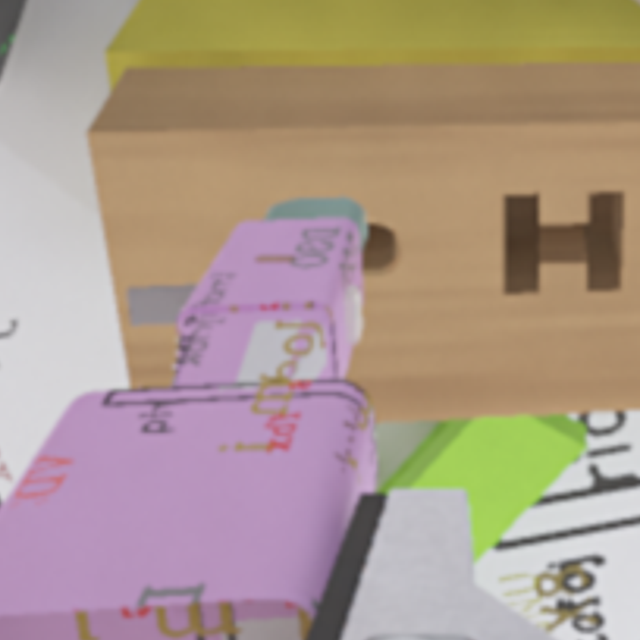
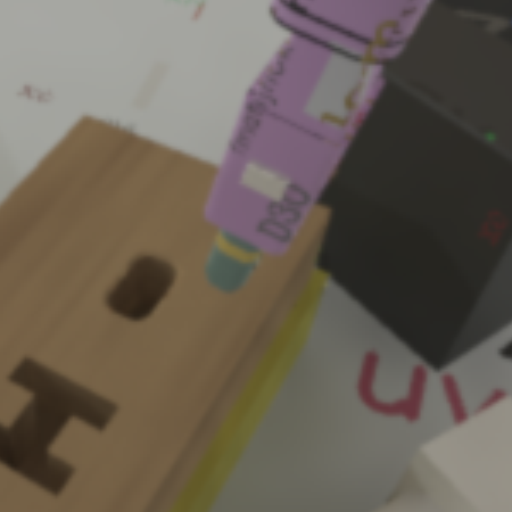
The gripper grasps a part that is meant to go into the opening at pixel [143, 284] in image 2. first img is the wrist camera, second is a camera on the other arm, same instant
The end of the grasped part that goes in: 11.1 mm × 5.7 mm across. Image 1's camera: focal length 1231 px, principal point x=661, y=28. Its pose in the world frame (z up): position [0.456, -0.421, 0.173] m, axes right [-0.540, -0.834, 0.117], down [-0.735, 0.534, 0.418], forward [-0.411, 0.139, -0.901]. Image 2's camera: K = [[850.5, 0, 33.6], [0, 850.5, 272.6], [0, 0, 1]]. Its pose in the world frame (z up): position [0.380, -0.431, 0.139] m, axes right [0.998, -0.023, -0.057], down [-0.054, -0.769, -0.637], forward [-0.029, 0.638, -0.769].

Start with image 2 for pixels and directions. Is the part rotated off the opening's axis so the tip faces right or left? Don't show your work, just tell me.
left

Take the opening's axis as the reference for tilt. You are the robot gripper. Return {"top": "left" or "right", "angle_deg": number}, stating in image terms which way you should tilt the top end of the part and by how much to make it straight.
{"top": "left", "angle_deg": 9}

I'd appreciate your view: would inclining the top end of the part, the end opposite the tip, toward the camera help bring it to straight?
No

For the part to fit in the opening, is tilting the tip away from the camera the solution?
No

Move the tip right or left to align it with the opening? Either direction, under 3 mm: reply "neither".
left

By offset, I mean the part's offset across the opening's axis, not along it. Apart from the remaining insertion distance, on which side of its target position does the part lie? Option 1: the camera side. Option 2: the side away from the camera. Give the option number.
1

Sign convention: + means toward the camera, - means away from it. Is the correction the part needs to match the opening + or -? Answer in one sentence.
The correction is -.
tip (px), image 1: x=320, y=214
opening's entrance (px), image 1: x=345, y=250
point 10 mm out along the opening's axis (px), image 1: x=336, y=298
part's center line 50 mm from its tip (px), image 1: x=209, y=482
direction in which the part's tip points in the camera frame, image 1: [-0.09, -0.27, 0.96]
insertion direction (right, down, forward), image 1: [-0.12, -0.42, 0.90]
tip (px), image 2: x=230, y=268
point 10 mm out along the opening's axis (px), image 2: x=146, y=241
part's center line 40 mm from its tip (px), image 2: x=343, y=29
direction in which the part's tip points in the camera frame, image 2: [-0.09, 0.58, 0.81]
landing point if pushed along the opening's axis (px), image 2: x=221, y=316
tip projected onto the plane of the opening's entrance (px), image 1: x=332, y=165
